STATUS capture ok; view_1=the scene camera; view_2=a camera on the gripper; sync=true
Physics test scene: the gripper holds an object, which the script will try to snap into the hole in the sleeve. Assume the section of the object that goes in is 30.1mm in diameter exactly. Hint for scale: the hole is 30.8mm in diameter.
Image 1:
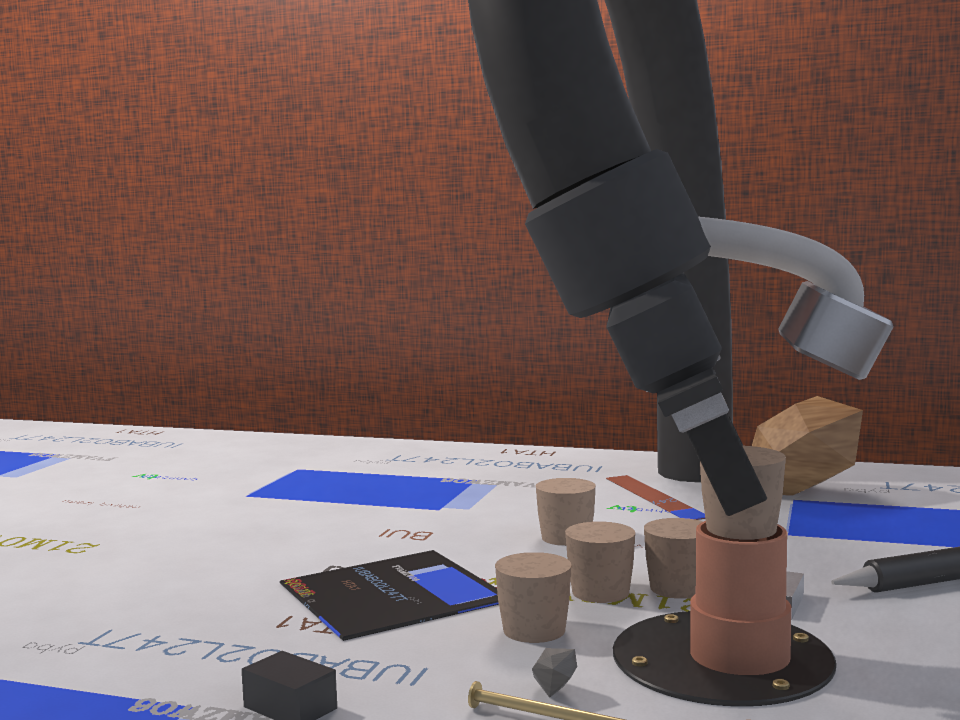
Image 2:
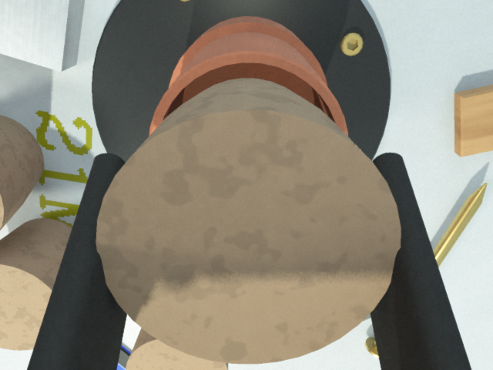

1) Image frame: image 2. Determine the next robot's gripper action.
It's lined up and straight, so push it straight in.
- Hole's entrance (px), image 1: [741, 529]
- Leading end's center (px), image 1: [741, 528]
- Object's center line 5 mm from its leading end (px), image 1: [741, 516]
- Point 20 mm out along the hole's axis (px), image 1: [741, 478]
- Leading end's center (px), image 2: [247, 156]
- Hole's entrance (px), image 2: [248, 155]
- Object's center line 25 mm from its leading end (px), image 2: [248, 237]
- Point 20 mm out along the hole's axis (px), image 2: [248, 214]
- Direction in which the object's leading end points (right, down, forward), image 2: [0.00, -0.44, 0.90]
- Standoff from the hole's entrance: 0 mm
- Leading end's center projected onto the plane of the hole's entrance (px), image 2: [247, 155]
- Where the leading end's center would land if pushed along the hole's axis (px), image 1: [741, 529]
